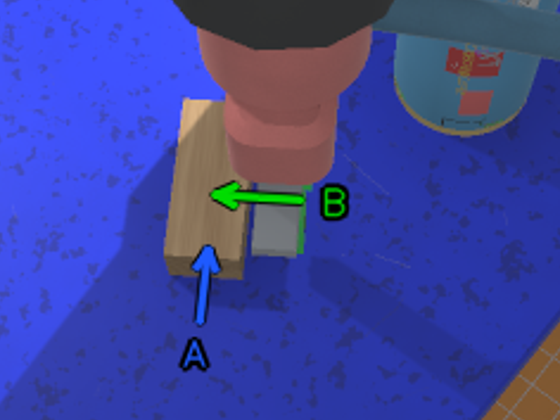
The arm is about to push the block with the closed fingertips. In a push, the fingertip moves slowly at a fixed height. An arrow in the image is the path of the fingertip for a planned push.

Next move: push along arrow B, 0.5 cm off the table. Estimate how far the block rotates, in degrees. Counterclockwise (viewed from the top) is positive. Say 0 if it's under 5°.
0
